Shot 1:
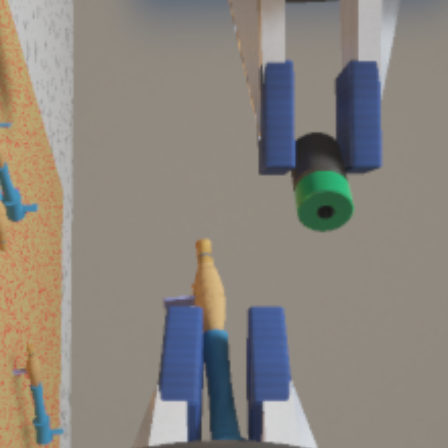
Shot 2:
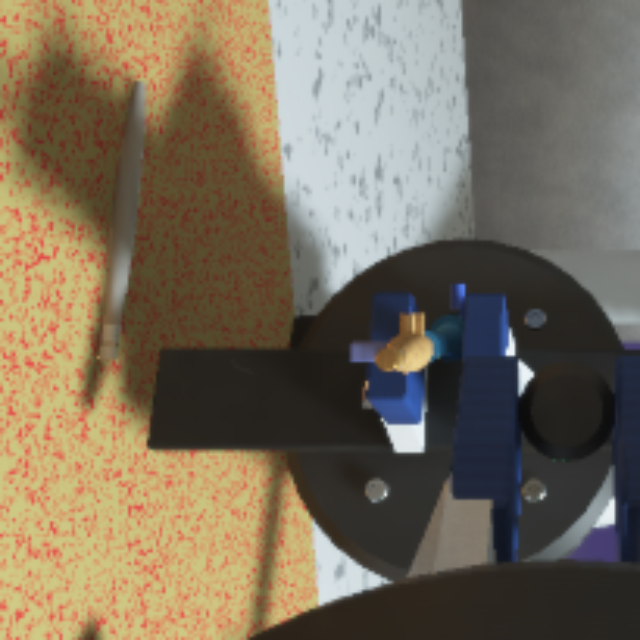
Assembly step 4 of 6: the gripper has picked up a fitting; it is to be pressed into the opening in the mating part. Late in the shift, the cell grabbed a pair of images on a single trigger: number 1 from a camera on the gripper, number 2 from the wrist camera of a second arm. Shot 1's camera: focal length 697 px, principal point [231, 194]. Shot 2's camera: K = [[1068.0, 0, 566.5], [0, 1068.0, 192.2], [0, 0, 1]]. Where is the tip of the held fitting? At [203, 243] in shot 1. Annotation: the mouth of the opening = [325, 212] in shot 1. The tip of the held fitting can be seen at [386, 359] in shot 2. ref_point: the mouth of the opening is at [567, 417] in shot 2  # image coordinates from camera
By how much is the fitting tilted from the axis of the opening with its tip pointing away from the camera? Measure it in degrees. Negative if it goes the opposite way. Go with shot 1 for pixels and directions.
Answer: -11

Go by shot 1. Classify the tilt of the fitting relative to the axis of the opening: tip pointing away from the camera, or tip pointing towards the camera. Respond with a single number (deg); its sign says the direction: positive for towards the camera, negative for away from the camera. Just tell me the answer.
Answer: 11

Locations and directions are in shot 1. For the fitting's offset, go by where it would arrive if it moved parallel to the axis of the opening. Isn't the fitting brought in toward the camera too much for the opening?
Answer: No

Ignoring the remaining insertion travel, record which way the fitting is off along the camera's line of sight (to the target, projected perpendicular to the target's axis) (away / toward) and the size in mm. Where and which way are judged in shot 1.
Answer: Away, 6 mm

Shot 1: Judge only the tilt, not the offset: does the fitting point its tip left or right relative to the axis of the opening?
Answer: left

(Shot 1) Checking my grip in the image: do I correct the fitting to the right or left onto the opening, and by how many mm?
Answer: Right, 29 mm

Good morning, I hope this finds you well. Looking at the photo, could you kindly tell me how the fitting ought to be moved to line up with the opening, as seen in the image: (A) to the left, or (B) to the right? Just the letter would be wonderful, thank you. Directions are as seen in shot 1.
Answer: B
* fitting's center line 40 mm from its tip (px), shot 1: [222, 408]
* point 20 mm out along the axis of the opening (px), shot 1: [338, 277]
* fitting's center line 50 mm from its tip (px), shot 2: [452, 337]
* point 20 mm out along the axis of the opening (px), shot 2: [567, 422]
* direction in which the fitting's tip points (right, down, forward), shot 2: [-0.10, -0.07, -0.99]
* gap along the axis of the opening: 0 mm
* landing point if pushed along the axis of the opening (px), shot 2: [385, 359]
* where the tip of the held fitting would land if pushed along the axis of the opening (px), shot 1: [203, 241]

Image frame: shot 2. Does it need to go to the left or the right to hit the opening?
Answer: right

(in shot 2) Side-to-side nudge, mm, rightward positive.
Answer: 28 mm
